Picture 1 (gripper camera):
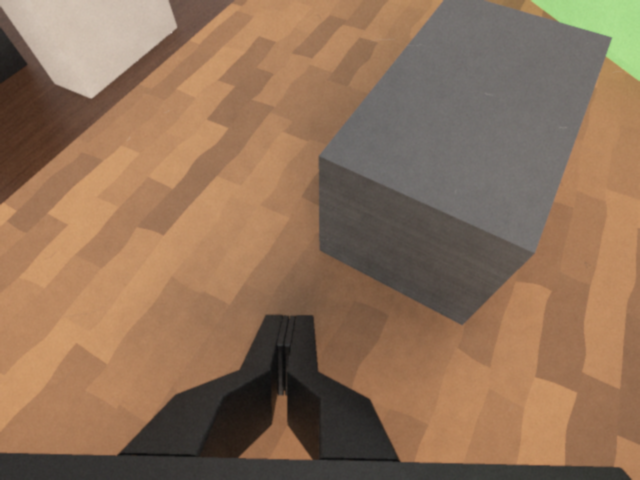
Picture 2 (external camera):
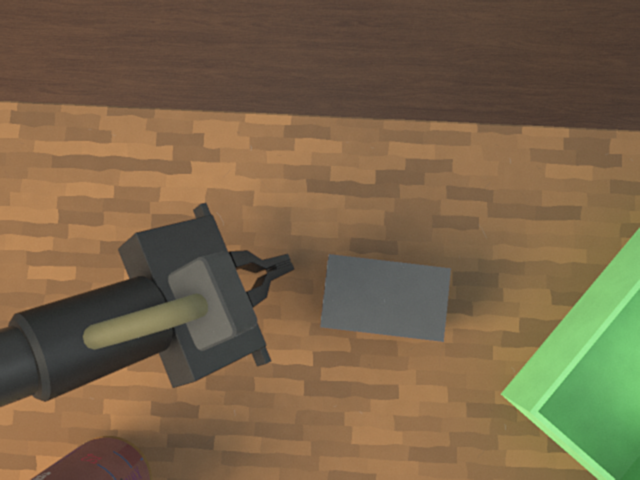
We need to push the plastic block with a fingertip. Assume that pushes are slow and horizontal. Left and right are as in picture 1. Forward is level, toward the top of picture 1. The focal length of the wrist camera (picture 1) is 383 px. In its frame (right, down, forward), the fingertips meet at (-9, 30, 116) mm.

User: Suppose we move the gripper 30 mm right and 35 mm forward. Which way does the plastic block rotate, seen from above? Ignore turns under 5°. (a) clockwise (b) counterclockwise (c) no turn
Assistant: c

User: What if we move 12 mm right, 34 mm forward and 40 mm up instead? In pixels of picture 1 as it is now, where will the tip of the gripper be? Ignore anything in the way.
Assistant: (329, 162)

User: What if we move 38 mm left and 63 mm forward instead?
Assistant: (197, 175)

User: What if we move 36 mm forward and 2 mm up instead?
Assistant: (293, 234)

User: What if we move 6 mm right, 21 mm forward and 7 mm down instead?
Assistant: (309, 283)

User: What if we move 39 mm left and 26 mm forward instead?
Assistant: (177, 260)

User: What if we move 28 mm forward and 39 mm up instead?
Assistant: (283, 181)
